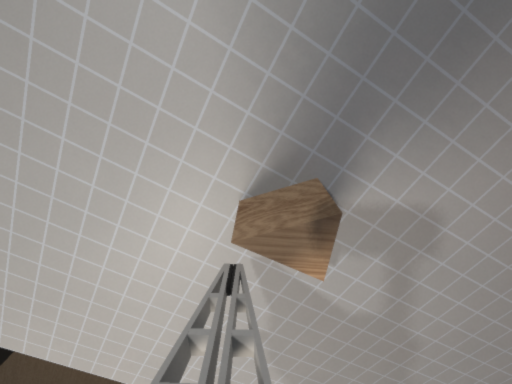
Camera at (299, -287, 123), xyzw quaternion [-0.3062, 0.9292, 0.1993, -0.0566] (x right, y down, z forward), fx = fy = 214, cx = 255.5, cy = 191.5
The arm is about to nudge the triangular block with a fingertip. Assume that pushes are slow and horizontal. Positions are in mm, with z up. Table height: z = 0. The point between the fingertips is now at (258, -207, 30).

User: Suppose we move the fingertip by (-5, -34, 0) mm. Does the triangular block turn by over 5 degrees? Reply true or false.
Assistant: true

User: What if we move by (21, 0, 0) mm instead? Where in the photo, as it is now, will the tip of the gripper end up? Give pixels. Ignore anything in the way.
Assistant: (201, 249)

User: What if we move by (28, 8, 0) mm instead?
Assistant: (183, 252)

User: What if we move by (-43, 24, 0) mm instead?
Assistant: (268, 321)

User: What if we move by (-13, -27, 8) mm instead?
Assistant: (283, 257)

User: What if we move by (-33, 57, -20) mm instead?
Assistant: (231, 313)

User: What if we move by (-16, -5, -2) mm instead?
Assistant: (261, 272)

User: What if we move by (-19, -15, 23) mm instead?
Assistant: (279, 302)

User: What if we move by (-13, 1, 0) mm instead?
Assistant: (251, 278)
